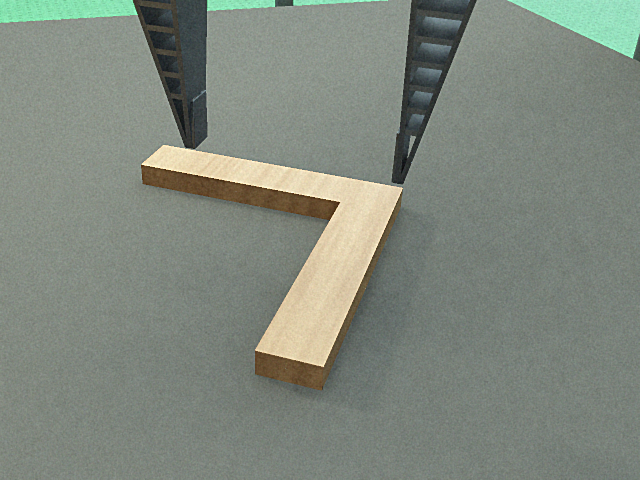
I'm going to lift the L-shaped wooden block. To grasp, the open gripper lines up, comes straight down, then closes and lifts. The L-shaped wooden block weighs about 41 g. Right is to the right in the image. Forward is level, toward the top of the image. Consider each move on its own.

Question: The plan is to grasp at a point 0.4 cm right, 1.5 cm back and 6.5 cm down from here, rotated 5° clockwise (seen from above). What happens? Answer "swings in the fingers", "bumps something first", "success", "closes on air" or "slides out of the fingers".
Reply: success

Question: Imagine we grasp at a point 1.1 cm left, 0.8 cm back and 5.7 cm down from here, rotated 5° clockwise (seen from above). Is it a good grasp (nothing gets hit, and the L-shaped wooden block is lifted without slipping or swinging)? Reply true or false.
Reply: false
